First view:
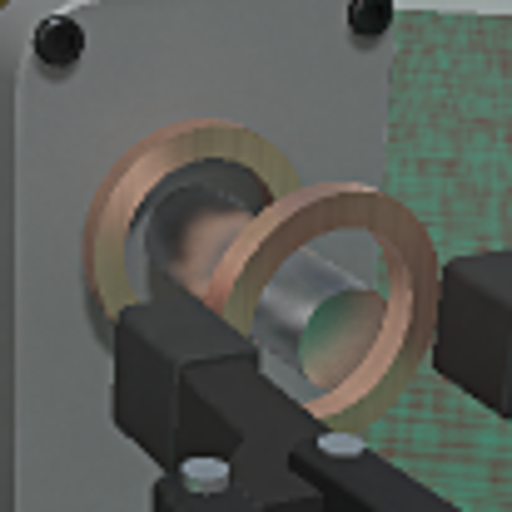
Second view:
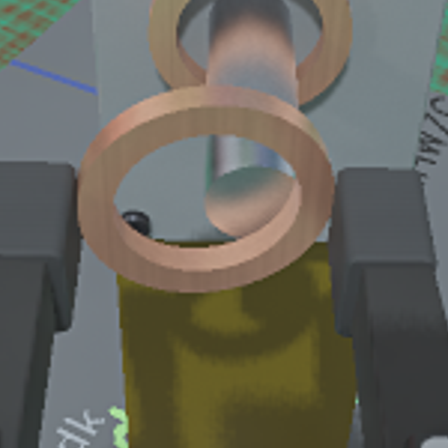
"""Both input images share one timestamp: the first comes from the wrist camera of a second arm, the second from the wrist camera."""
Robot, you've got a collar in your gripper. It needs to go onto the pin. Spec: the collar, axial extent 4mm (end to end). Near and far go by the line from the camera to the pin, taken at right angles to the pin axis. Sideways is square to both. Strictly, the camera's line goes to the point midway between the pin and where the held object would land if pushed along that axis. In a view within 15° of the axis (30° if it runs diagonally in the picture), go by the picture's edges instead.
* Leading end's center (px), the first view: (310, 313)
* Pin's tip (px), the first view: (348, 339)
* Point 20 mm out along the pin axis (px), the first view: (436, 399)
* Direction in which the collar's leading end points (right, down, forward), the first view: [-0.52, -0.37, 0.77]
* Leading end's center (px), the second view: (204, 184)
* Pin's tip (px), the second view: (255, 204)
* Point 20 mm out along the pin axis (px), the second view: (258, 314)
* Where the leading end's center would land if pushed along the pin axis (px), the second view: (204, 173)
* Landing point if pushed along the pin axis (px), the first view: (301, 307)
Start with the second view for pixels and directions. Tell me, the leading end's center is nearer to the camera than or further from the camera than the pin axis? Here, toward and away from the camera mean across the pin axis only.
Nearer
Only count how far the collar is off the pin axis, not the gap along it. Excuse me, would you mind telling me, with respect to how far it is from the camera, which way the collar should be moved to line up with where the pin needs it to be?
Farther from the camera
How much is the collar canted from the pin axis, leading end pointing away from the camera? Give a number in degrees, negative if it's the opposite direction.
-1
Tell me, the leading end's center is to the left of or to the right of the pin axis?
Left
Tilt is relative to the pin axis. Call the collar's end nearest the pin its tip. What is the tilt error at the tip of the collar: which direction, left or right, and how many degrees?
Left, 7°
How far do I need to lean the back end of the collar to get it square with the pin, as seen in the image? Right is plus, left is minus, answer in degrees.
-7°
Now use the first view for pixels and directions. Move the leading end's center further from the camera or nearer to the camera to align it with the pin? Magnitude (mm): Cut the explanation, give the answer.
Further, 9.0 mm
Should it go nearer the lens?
No
